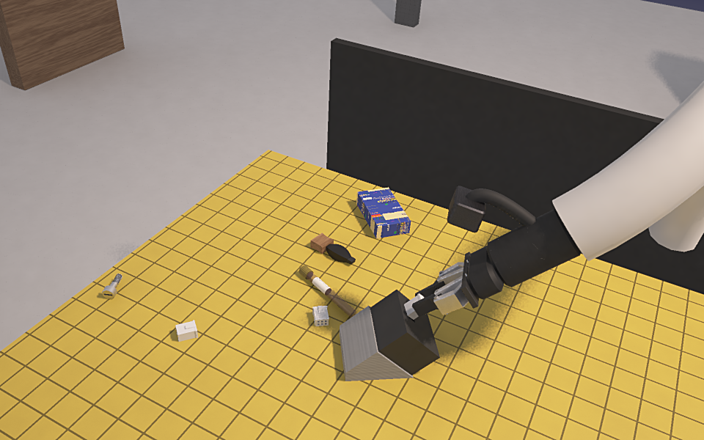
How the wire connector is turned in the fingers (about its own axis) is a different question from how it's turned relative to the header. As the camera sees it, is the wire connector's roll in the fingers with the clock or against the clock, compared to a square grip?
against the clock
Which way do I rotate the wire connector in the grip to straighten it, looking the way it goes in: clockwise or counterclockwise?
clockwise
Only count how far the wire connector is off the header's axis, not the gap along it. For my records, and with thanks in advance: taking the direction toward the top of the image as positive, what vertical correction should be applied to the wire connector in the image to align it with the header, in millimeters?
-3.1 mm
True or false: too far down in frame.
False
